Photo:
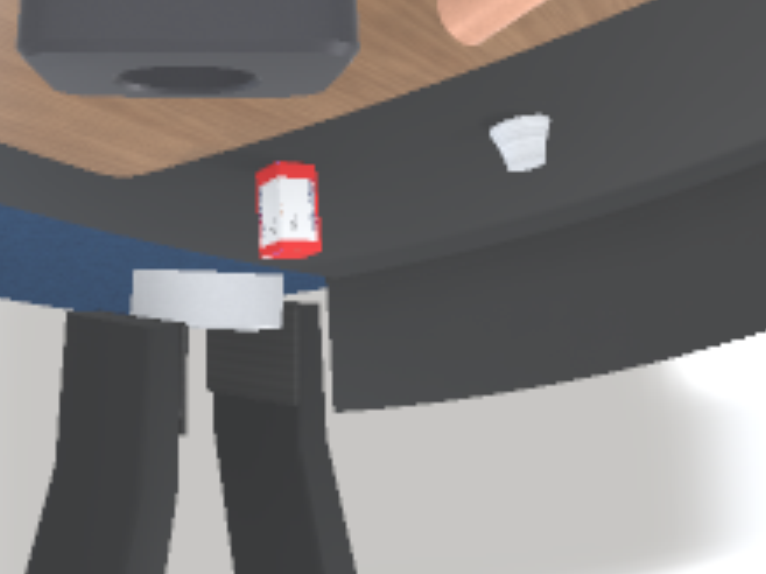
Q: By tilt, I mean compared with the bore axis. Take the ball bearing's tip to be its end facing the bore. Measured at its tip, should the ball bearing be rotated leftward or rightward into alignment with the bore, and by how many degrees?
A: Leftward, 2.6°
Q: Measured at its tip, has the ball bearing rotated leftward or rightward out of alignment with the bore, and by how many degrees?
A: Rightward, 2.6°
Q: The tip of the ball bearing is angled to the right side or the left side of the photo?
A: It is angled to the right side.
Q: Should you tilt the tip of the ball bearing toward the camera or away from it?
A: toward
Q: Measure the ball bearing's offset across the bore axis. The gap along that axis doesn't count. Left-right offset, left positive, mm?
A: -3.4 mm
